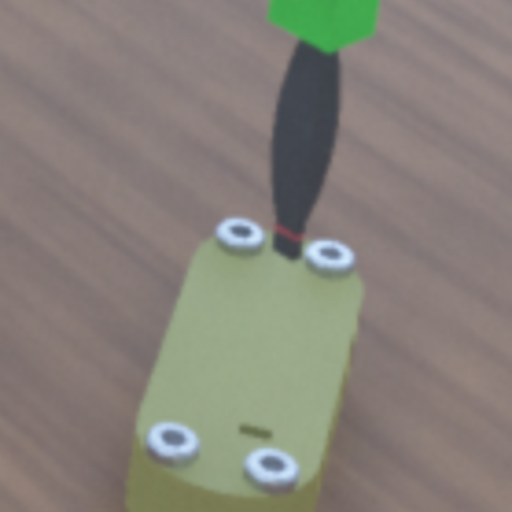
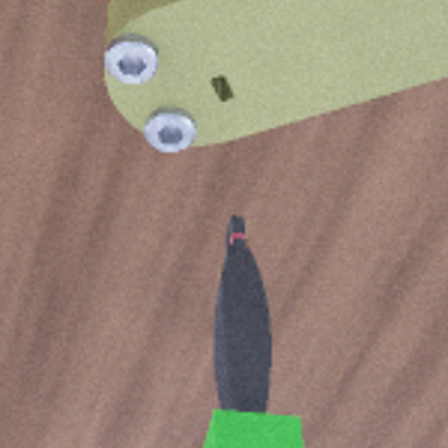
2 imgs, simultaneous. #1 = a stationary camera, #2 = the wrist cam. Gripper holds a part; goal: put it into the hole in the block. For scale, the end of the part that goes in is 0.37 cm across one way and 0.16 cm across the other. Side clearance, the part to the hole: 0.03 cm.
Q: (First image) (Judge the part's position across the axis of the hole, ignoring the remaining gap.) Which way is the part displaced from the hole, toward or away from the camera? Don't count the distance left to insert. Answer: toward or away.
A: away
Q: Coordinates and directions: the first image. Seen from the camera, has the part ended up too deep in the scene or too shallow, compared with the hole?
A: Too deep
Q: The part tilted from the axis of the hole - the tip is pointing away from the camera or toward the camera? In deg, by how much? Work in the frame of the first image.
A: 2° toward
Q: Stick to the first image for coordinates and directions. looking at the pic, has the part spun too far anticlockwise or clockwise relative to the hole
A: clockwise
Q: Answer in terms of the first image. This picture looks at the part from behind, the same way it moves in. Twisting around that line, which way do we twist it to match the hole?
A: Counterclockwise.
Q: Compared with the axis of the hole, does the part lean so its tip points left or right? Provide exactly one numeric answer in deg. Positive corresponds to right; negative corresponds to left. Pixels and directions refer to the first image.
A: 0
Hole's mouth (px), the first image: (255, 432)
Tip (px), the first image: (285, 254)
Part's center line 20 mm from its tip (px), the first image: (307, 111)
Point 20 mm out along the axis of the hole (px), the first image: (277, 296)
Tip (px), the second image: (234, 226)
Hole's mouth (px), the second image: (222, 88)
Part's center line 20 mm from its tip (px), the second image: (242, 356)
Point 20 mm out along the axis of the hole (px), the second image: (224, 195)
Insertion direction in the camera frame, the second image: [-0.03, -0.75, 0.66]
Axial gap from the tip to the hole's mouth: 2.55 cm
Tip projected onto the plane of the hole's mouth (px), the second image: (230, 87)
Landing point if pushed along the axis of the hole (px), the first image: (258, 427)
